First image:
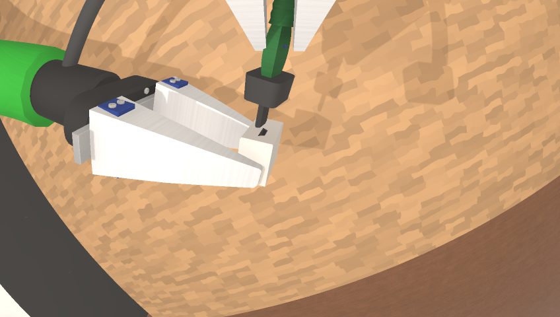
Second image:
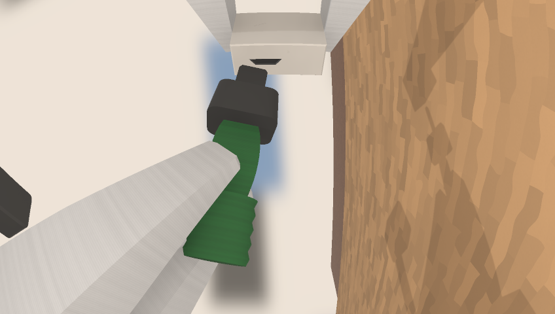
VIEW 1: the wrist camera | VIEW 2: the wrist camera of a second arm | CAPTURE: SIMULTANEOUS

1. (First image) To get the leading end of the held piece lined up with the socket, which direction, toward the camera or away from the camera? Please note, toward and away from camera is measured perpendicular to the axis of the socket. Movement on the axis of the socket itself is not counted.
Away
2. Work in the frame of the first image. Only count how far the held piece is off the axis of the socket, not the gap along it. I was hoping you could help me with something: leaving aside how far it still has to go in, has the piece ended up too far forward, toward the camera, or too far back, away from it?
forward
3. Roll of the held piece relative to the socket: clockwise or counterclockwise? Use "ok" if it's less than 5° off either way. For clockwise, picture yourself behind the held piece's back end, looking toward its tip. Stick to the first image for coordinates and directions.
Clockwise
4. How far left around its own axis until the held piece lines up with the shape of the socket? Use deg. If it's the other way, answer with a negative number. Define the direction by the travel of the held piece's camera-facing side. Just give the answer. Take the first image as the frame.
-13
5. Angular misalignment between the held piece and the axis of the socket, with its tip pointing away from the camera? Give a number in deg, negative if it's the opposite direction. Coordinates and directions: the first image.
7
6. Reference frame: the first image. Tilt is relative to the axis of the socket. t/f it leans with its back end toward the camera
true
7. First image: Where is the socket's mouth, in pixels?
[263, 132]
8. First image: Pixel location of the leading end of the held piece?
[261, 124]
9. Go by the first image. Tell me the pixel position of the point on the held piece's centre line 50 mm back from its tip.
[278, 41]
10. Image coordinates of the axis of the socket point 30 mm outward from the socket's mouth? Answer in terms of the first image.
[272, 84]
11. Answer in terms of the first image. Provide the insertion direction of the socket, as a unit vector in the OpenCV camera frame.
[-0.19, 0.87, 0.46]
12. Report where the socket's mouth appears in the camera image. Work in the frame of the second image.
[265, 61]
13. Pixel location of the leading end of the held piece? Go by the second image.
[253, 68]
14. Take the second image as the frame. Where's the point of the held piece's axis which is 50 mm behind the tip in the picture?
[231, 171]
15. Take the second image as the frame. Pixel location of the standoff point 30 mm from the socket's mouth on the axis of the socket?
[263, 111]
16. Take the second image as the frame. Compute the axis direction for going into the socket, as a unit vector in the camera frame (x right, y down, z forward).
[0.00, -0.89, 0.46]
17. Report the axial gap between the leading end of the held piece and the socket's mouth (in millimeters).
6 mm
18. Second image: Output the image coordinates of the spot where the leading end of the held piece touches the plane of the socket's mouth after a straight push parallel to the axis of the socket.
[254, 59]
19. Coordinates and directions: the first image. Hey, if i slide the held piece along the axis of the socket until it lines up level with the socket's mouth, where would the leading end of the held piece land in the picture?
[259, 134]
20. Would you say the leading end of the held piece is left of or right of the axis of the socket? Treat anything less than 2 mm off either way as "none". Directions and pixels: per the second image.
Left
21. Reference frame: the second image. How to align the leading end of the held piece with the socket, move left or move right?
Right
